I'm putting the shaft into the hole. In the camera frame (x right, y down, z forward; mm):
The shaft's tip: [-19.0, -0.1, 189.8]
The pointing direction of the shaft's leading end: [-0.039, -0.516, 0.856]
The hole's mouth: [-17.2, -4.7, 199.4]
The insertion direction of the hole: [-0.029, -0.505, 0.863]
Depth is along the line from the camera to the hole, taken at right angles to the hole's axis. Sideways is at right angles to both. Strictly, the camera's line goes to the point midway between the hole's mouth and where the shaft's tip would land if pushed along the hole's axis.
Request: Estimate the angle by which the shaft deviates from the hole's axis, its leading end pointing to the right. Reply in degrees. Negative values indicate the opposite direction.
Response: -0.7
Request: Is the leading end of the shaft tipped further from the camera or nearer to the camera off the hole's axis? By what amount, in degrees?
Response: nearer, 0.6°
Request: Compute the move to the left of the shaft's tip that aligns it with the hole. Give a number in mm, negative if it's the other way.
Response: -2.2
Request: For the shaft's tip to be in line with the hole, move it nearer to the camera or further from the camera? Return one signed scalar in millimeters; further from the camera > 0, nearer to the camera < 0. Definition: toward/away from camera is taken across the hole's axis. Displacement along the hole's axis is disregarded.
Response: 0.6
